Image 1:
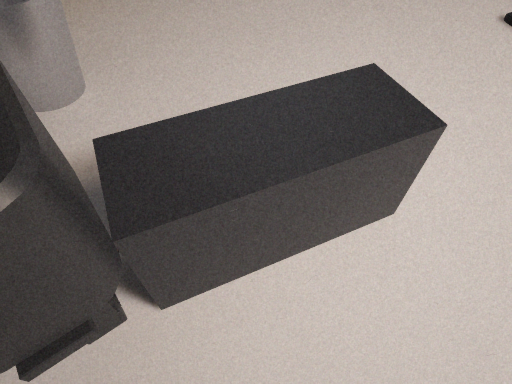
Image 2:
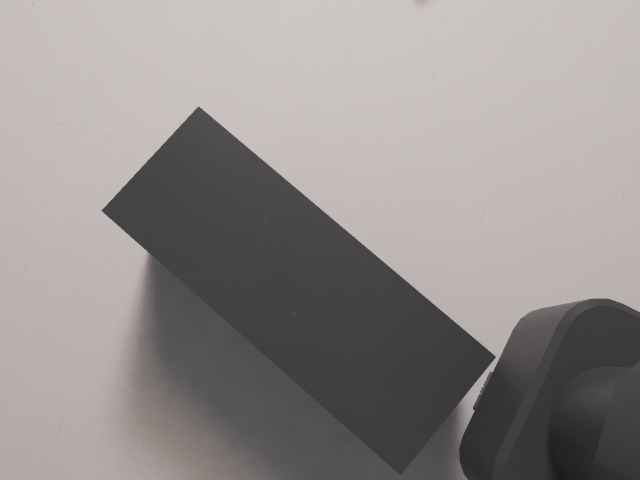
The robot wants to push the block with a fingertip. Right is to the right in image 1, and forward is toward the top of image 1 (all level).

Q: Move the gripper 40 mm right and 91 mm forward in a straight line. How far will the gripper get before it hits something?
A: About 16 mm
